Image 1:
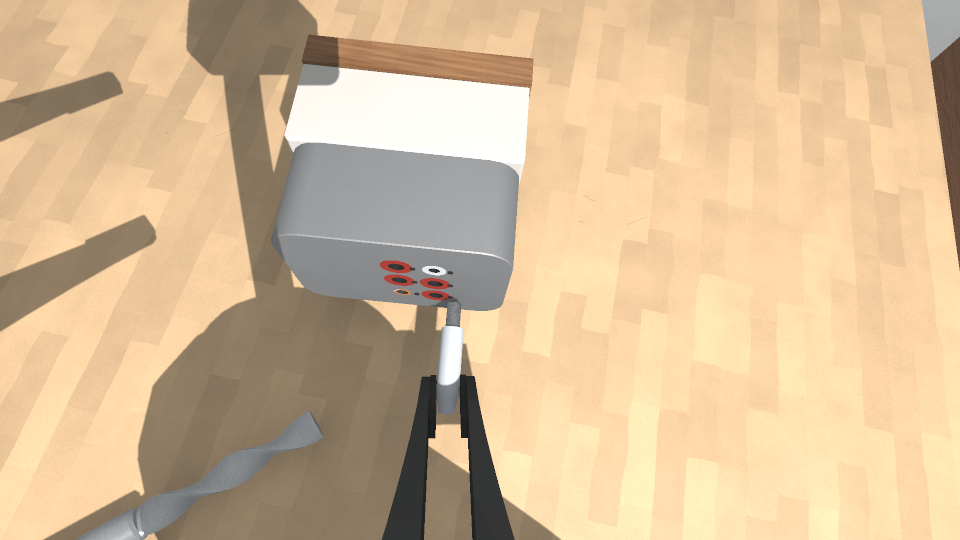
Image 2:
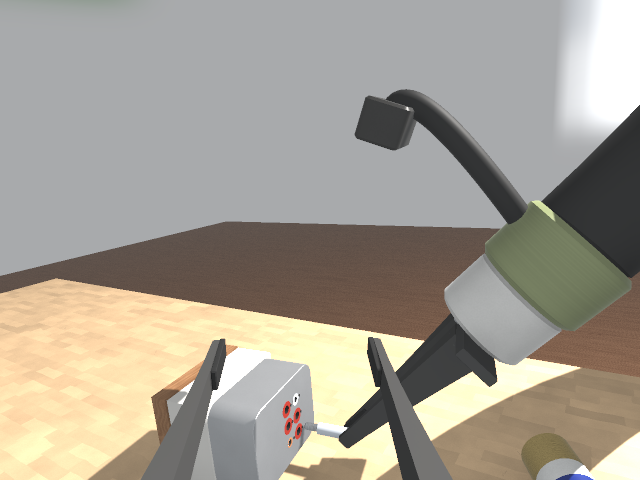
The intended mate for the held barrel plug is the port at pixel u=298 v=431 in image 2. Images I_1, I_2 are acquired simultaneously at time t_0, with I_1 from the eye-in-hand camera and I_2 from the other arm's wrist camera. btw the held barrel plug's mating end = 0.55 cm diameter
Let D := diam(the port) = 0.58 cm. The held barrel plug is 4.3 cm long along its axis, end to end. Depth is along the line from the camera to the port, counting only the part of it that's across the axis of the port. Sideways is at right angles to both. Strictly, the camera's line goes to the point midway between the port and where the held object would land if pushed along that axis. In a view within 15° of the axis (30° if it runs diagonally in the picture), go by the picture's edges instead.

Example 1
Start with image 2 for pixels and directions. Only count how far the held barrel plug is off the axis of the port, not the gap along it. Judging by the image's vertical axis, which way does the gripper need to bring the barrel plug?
Down
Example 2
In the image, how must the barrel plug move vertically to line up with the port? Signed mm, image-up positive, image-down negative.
-4.9 mm
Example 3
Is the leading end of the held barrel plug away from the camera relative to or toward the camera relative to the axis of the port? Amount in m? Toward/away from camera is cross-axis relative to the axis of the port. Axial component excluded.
Away, 0.0058 m
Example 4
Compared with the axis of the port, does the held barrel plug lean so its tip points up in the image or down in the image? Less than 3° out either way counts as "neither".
neither
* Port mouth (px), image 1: [435, 295]
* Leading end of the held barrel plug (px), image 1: [454, 302]
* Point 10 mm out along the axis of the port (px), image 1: [432, 319]
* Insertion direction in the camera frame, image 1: [0.09, -0.92, 0.37]
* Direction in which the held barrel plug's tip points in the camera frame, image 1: [0.05, -0.93, 0.37]
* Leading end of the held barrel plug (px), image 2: [305, 425]
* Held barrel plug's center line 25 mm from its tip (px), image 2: [336, 431]
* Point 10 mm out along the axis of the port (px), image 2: [310, 434]
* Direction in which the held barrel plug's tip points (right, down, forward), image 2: [-0.92, -0.02, 0.38]
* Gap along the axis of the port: 0.0020 m
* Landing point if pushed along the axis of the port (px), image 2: [303, 425]
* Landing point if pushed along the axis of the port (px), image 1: [455, 297]
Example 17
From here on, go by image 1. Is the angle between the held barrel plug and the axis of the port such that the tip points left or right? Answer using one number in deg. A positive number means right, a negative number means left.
-2
